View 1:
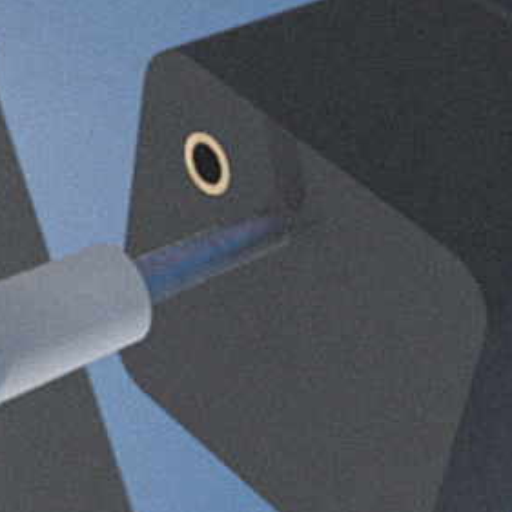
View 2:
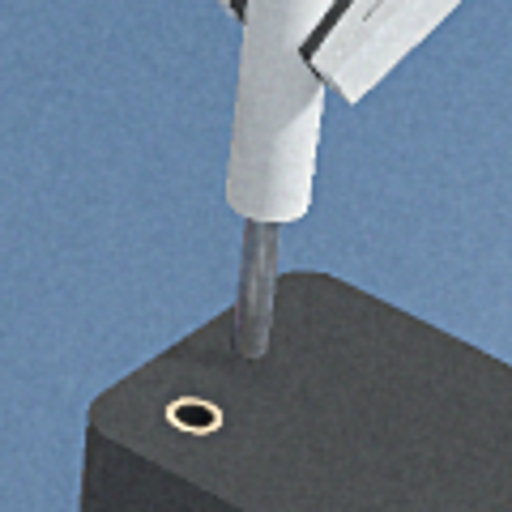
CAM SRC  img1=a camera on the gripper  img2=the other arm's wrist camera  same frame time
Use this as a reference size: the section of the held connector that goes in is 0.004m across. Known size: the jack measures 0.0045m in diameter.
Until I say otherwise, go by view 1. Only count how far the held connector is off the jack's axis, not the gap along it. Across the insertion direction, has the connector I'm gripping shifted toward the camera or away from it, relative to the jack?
It has shifted toward the camera.

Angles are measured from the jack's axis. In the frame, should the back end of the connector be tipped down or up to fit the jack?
down

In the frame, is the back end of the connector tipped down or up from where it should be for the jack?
up
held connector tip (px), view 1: (280, 223)
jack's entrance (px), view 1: (207, 163)
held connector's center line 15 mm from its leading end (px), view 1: (147, 279)
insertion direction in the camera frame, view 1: [0.62, -0.32, 0.72]
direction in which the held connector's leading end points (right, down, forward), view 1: [0.64, -0.30, 0.71]
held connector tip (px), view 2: (248, 352)
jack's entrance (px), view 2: (194, 416)
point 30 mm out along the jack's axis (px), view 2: (230, 150)
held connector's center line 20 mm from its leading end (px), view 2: (269, 181)
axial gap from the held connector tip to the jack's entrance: 1.8 mm
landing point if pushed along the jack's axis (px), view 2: (245, 366)
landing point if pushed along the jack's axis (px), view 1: (294, 217)

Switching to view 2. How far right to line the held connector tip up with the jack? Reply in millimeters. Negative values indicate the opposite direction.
-4.8
